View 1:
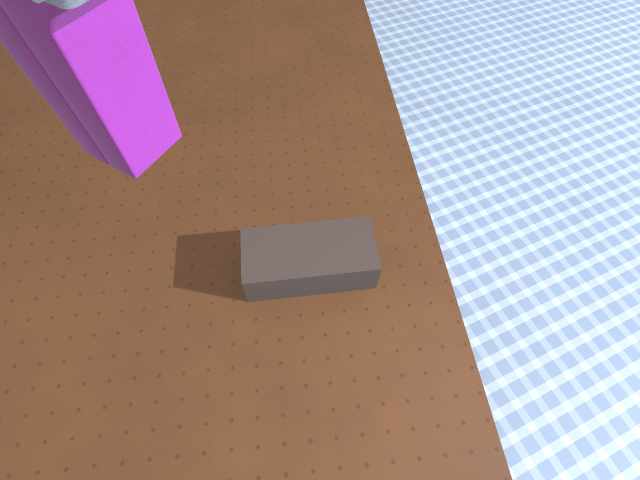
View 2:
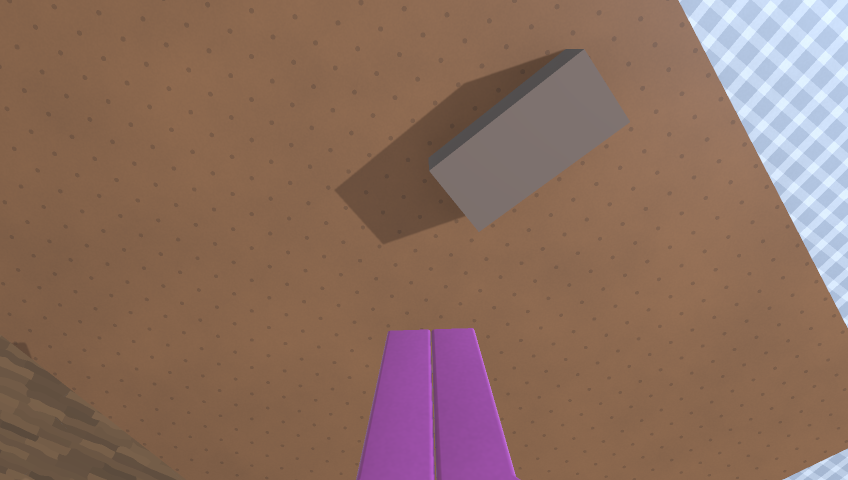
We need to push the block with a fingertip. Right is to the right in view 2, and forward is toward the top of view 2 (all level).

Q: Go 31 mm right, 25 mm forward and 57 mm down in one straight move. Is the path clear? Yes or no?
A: Yes
